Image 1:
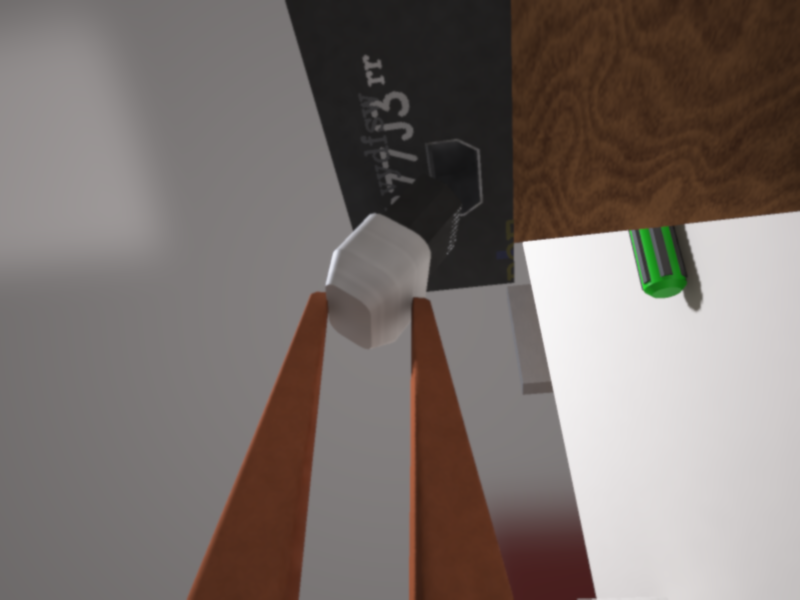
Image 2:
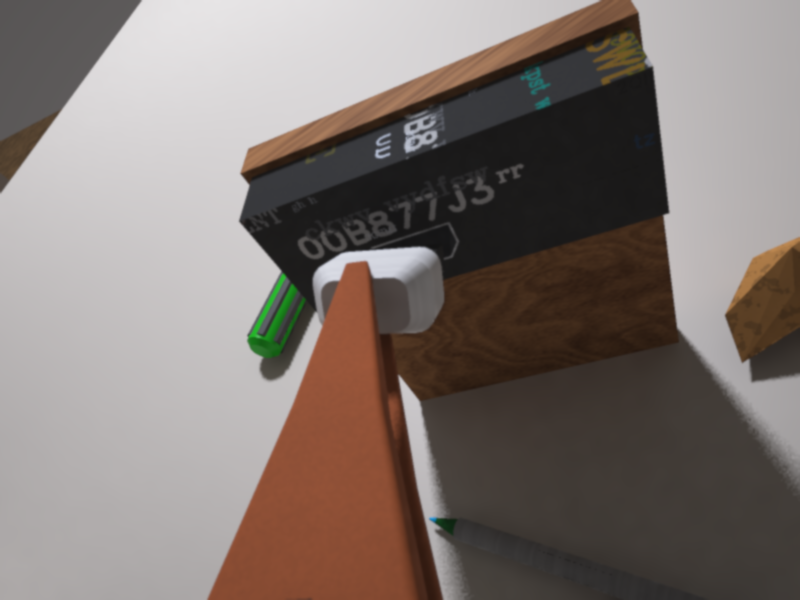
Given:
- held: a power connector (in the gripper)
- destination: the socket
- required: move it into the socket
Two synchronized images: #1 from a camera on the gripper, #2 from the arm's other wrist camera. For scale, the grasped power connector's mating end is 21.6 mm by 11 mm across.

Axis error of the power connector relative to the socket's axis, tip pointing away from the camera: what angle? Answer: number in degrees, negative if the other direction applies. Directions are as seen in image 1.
-1
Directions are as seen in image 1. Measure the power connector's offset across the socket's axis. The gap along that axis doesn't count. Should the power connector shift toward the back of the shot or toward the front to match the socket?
Toward the front
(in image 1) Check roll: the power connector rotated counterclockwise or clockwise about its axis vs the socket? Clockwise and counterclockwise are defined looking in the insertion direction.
Clockwise
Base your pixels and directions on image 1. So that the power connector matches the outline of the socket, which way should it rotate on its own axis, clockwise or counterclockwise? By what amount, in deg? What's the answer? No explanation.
Counterclockwise, 13°
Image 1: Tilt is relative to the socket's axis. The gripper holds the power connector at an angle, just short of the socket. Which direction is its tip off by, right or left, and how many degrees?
Right, 34 degrees
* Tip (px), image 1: (439, 215)
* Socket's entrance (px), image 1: (455, 180)
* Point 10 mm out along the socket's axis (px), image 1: (458, 205)
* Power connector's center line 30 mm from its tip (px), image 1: (365, 299)
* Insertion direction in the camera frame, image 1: [0.01, -0.75, 0.66]
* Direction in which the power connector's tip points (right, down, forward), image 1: [0.56, -0.68, 0.48]
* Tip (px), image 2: (404, 266)
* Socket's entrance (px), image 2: (418, 250)
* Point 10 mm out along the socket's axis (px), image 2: (418, 276)
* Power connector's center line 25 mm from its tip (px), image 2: (379, 292)
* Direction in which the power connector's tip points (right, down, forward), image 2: [0.23, -0.29, 0.93]
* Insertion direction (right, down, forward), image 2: [0.01, -0.75, 0.66]
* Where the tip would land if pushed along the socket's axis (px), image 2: (404, 241)
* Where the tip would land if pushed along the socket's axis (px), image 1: (437, 189)
